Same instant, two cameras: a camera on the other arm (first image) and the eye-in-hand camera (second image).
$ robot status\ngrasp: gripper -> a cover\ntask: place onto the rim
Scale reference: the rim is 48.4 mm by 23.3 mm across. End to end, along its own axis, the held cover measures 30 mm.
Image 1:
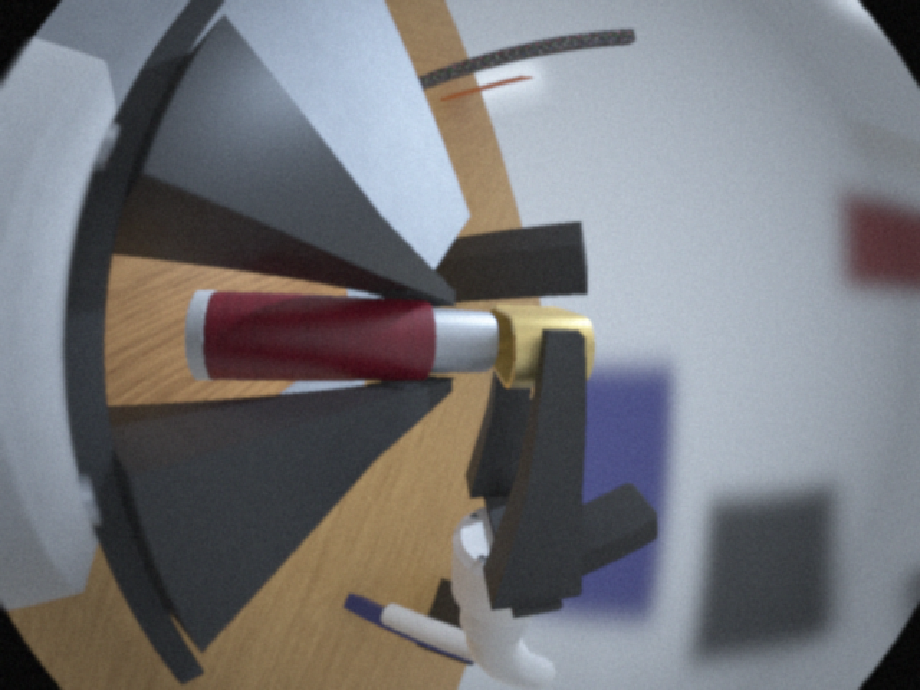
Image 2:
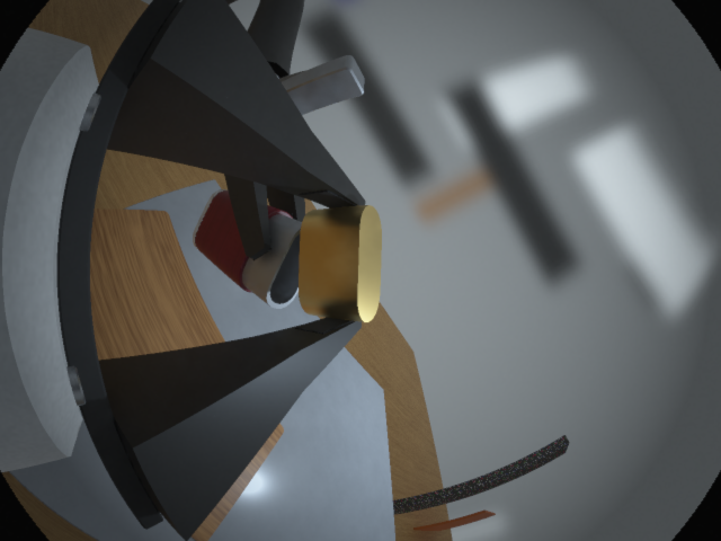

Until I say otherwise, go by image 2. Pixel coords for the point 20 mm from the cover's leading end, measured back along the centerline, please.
[350, 263]
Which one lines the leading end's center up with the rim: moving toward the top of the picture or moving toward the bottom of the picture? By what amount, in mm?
7.9 mm down
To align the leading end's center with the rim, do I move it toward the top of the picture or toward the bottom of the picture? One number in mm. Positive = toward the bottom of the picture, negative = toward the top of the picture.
+7.9
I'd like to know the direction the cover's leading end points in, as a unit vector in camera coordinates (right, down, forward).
[-0.92, -0.03, 0.40]
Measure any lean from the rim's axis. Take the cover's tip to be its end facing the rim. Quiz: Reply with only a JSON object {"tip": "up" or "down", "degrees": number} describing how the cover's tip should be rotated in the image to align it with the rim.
{"tip": "up", "degrees": 21.2}
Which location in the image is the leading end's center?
[315, 262]
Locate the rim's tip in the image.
[294, 268]
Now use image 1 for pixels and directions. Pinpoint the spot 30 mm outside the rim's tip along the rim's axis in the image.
[523, 343]
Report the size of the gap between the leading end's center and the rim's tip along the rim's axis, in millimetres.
10.9
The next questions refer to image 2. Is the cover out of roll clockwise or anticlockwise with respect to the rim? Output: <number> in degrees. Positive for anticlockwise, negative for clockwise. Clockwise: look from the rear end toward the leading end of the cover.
+13.1
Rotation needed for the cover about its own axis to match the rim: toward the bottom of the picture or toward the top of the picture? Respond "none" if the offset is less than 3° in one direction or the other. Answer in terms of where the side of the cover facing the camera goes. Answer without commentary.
up
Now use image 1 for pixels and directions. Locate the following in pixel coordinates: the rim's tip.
[466, 342]
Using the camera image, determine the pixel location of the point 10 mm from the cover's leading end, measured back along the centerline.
[521, 342]
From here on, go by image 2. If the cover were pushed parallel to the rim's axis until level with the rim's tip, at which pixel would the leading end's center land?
[301, 255]
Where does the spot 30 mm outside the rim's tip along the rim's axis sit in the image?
[336, 292]
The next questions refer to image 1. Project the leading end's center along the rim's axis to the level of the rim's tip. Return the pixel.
[475, 341]
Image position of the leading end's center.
[498, 342]
